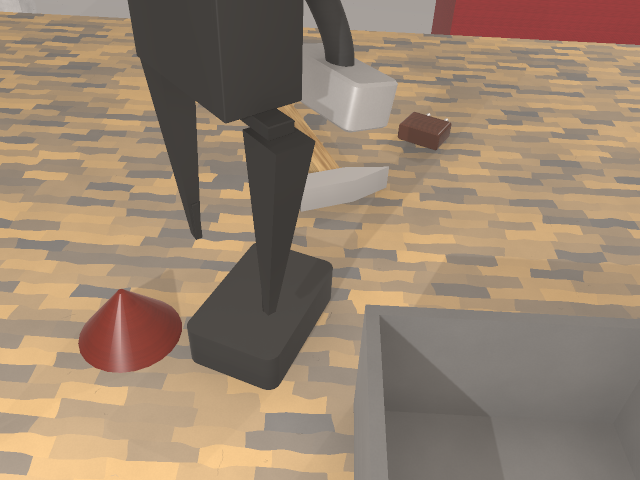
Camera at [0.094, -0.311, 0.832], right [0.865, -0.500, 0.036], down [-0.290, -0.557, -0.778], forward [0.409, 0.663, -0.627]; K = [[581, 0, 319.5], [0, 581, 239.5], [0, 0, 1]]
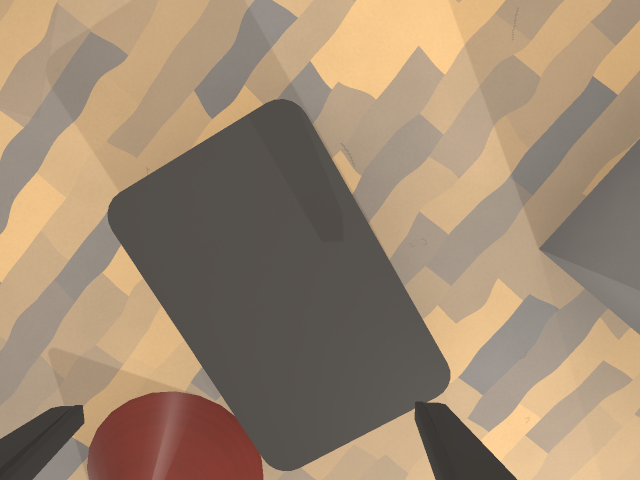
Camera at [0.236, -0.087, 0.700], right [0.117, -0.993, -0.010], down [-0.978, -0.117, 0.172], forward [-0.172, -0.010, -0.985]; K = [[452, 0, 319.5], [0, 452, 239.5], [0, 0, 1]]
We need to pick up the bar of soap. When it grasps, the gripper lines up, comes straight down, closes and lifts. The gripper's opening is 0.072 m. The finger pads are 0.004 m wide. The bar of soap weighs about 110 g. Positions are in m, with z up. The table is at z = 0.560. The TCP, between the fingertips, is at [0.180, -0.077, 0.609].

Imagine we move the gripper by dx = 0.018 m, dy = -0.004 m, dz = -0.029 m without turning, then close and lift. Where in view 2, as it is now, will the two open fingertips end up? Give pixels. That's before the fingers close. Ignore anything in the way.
[155, 298] and [418, 295]

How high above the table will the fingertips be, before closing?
0.021 m

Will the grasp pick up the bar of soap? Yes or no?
Yes
